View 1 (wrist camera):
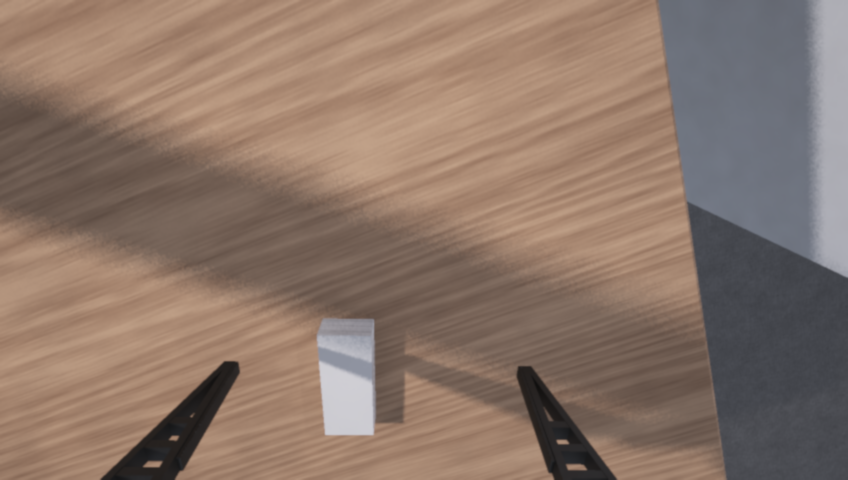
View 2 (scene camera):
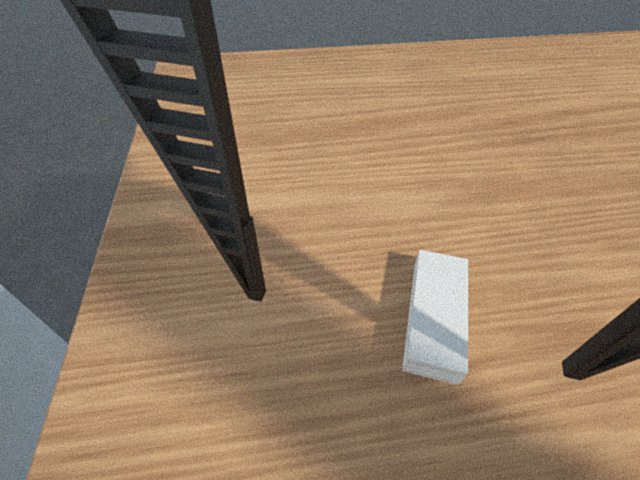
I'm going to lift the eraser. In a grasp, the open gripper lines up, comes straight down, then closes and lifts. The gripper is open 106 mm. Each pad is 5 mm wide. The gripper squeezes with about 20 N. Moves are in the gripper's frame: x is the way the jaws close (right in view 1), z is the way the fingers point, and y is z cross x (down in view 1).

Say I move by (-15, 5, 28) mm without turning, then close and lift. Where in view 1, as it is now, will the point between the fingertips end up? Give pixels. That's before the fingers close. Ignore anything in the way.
(352, 334)

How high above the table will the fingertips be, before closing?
5 mm

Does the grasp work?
Yes.
